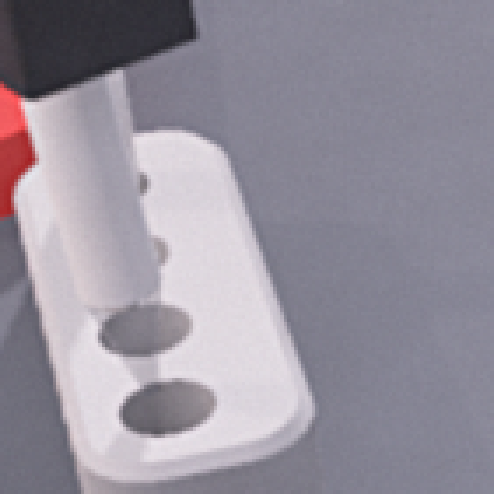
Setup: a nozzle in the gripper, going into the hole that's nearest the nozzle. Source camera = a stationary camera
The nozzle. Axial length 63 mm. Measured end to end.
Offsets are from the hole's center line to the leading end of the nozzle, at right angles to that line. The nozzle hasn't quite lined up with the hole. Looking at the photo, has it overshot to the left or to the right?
It has overshot to the left.
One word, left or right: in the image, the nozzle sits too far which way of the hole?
left
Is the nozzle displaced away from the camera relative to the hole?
Yes
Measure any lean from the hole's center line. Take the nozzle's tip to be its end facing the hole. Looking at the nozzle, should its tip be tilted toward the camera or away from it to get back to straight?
away
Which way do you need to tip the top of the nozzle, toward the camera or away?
toward
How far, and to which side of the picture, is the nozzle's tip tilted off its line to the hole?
4° to the right
